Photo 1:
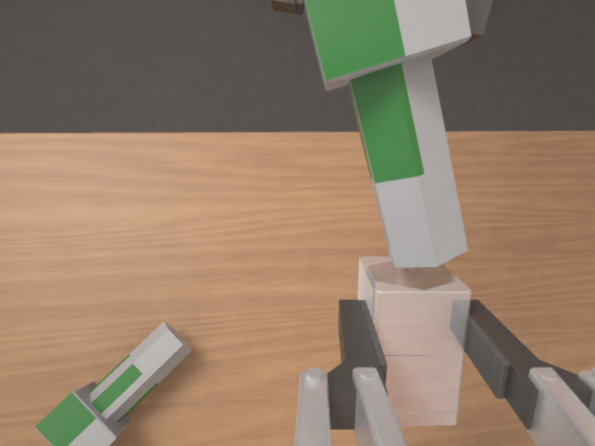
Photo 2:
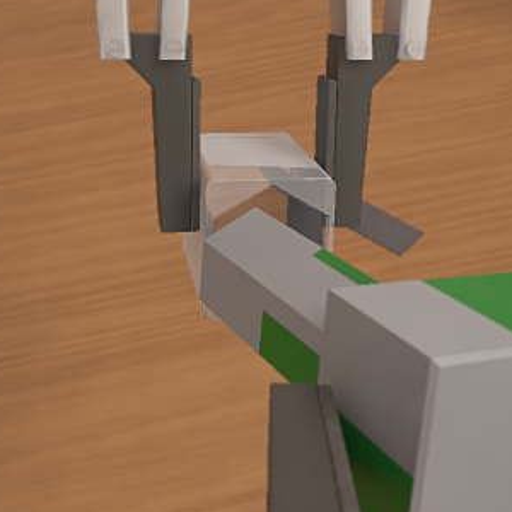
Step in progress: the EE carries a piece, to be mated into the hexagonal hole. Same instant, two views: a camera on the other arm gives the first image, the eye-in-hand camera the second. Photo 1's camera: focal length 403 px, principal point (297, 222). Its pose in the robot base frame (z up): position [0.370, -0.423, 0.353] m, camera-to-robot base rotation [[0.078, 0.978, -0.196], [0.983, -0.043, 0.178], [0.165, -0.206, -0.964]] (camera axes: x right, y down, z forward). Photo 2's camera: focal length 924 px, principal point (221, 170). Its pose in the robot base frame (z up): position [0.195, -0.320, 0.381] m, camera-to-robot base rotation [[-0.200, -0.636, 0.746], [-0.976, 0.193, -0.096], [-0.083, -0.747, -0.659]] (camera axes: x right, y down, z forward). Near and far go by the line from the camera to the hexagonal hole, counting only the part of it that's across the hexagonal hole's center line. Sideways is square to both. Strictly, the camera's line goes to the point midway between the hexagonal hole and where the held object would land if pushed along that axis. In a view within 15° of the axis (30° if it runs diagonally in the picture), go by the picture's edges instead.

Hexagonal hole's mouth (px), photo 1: (409, 271)
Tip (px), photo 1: (426, 252)
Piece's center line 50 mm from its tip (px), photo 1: (398, 127)
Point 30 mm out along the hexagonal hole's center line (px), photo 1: (414, 197)
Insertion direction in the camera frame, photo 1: [0.00, 0.97, 0.23]
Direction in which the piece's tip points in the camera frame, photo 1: [0.27, 0.93, 0.23]
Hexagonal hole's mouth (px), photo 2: (269, 250)
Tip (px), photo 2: (250, 266)
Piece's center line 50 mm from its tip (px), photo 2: (355, 344)
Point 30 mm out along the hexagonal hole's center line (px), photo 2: (294, 294)
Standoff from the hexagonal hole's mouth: 7.7 mm
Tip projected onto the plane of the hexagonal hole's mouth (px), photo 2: (245, 256)
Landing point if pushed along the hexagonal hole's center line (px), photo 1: (424, 270)

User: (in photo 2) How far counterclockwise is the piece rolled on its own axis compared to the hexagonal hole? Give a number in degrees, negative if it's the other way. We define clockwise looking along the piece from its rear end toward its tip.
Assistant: -4

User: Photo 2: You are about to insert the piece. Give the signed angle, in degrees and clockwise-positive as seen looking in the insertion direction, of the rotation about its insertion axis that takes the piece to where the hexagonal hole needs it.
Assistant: -4°

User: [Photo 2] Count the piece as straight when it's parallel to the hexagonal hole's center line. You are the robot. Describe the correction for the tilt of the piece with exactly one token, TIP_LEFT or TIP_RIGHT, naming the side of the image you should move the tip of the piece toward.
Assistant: TIP_RIGHT

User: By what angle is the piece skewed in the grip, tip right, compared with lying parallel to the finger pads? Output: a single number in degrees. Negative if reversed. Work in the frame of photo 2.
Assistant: -25
